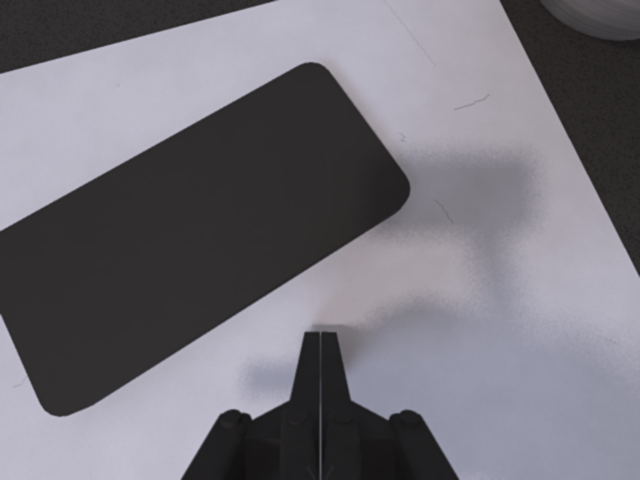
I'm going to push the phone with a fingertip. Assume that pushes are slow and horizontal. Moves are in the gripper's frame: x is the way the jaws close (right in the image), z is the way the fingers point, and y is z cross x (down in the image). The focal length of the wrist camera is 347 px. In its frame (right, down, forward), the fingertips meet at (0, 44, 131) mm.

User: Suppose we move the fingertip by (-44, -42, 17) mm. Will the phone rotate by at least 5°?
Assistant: No.

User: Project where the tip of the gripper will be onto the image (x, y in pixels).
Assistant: (211, 239)

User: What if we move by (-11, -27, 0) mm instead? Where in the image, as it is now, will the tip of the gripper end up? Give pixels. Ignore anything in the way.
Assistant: (290, 289)
